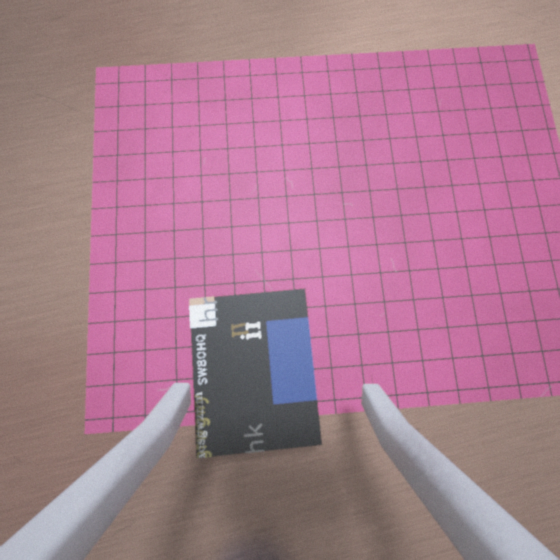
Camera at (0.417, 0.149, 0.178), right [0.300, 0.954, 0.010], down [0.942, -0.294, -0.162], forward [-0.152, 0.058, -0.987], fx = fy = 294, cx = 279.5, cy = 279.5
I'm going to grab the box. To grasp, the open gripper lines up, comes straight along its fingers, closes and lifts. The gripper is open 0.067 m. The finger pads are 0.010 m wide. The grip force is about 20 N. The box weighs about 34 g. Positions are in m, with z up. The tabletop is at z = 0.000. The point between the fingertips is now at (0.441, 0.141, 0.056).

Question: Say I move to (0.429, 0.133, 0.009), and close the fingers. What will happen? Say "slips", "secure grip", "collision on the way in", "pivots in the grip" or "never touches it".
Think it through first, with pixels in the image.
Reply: Open fingertips: (195, 358) and (316, 358)
Their height above the table: 0.009 m
Way in: clear.
The fingers overlap it by 0.027 m from their tips.
Width at the pads: 0.058 m
Once gripped, the pads press on it about 5° from head-on.
Weight: about 34 g
Center of mass: (255, 365)
The pads can hold that.
Answer: secure grip
